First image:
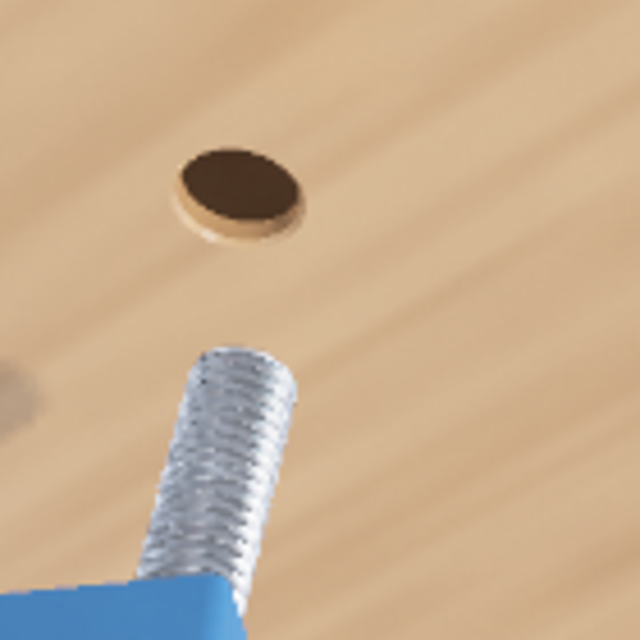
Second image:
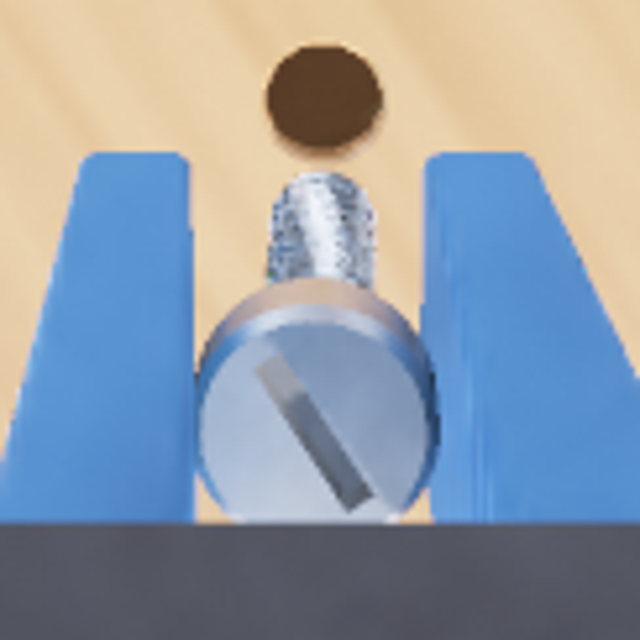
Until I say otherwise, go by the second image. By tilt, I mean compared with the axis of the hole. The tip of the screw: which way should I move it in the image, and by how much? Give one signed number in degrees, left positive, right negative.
2°

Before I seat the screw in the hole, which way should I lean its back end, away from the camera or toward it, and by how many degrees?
Away from the camera, by 4 degrees.

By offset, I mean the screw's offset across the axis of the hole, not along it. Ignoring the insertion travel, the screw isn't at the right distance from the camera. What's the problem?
It's too far from the camera.

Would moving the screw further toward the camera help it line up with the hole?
Yes
